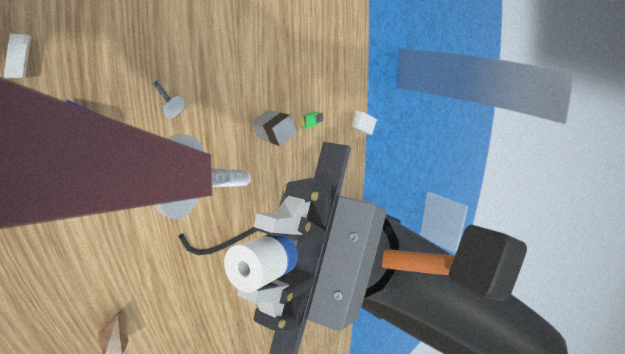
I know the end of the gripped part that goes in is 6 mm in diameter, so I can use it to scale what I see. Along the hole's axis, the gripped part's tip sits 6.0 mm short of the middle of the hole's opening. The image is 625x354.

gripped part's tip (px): (243, 178)
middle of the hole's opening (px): (242, 269)
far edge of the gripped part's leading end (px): (237, 180)
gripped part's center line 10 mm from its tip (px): (227, 177)
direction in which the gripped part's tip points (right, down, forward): [0.38, 0.02, 0.93]
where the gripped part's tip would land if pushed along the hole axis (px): (253, 177)
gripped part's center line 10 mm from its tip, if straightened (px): (225, 180)
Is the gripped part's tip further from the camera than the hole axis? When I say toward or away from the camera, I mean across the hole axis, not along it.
no
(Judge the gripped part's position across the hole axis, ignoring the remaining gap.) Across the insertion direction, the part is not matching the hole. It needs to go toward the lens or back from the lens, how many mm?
Back from the lens, 18 mm.
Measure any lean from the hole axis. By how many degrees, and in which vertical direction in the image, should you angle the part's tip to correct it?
2.5° up
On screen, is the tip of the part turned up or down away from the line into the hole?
down
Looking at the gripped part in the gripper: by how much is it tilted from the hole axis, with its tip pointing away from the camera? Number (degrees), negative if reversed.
5.8
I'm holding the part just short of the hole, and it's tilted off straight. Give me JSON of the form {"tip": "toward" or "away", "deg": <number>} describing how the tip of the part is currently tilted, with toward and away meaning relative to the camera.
{"tip": "away", "deg": 5.8}
